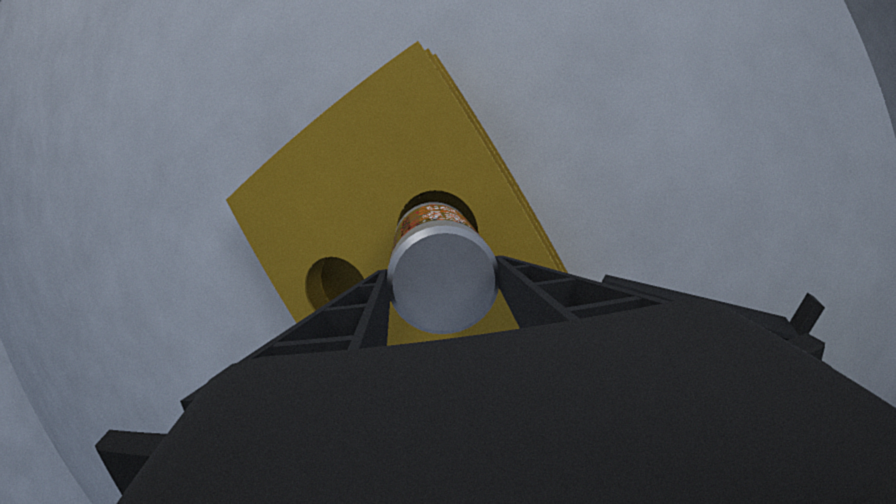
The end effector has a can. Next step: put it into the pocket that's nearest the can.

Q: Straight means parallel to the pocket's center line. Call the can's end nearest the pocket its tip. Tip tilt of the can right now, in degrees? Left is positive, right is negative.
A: +19°
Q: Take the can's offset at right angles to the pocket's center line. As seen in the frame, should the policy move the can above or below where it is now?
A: Above
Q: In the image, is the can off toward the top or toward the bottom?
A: Bottom
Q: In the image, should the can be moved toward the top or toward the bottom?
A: Top
